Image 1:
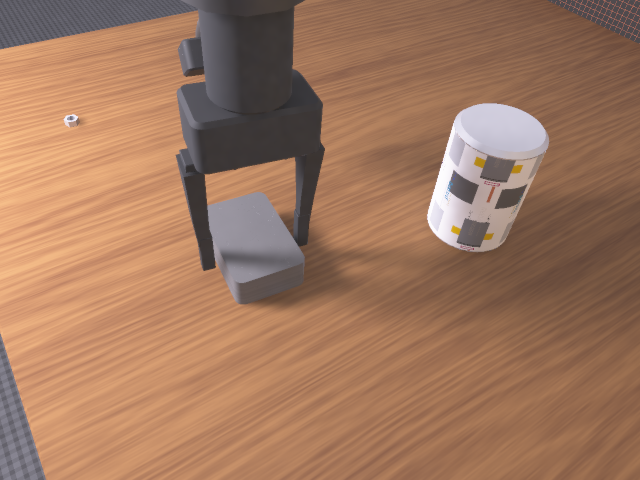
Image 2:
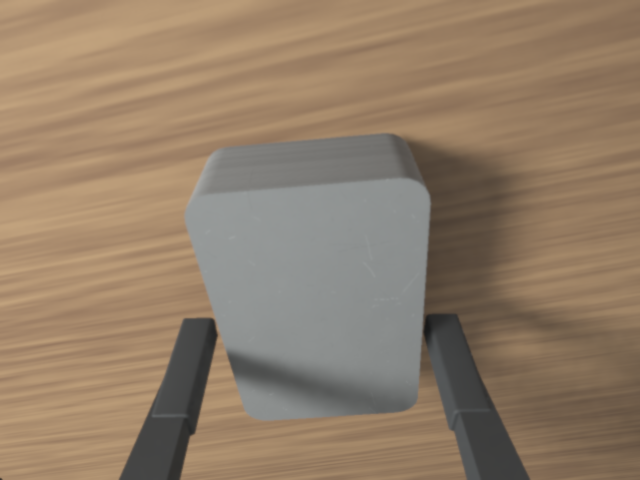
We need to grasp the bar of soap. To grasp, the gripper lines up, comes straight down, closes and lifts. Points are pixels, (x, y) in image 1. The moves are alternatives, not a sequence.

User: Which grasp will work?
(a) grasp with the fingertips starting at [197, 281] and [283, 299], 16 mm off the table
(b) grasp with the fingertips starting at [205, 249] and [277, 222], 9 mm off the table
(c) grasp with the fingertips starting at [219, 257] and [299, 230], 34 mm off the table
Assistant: (b)
